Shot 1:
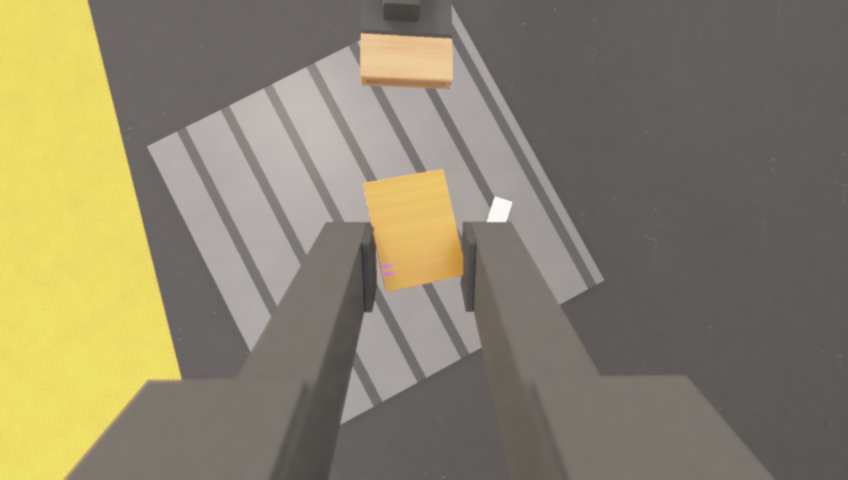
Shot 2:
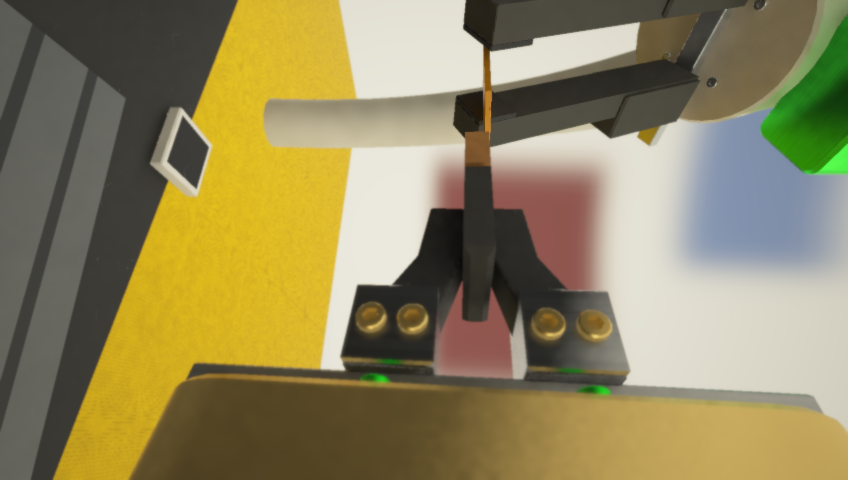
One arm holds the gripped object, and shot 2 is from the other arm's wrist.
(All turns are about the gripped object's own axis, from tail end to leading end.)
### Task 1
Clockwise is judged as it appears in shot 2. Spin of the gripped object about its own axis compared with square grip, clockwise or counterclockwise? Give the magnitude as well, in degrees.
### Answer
8.4° counterclockwise
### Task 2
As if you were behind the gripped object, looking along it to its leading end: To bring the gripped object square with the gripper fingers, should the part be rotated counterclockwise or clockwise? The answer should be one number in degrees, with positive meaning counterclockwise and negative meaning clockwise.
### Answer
8.4
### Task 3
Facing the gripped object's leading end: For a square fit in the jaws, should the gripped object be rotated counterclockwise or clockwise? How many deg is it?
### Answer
8.4° clockwise
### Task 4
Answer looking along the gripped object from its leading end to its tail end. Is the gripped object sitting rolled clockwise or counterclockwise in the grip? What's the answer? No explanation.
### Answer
counterclockwise
